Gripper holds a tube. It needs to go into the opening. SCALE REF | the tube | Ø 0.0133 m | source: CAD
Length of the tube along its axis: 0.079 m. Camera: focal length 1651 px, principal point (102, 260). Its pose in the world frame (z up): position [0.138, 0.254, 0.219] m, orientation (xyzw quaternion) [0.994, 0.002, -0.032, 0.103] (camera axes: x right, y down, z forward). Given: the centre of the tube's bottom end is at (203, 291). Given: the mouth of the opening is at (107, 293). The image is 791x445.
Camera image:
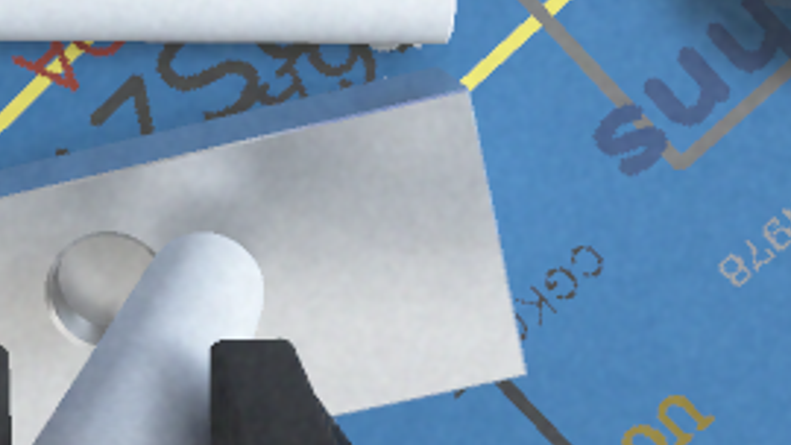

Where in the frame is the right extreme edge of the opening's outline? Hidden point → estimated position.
(165, 293)
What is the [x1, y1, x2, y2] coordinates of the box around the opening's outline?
[51, 237, 164, 348]
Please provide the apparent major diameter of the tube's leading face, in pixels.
121
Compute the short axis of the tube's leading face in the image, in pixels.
116
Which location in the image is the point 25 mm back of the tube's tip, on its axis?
(177, 349)
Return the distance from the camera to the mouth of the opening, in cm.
19.7 cm
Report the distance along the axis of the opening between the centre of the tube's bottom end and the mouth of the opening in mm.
Unclear when looking along the axis: roughly 0 to 20 mm. A look from the side would help.
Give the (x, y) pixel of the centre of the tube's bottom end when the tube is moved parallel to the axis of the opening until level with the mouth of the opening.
(204, 265)
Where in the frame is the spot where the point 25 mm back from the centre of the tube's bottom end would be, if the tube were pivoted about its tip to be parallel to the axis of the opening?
(202, 350)
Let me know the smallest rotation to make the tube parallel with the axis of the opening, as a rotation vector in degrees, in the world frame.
[0, 6, 0]
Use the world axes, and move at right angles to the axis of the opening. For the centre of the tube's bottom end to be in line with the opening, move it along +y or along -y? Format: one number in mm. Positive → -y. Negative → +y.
3.5
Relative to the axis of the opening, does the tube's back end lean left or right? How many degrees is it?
5.5° left
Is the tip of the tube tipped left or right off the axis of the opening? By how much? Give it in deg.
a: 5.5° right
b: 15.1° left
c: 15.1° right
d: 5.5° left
a
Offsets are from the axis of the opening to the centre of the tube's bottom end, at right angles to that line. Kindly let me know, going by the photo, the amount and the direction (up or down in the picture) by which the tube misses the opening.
Up, 3.5 mm
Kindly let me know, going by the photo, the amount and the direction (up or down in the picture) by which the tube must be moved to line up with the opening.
Down, 3.5 mm
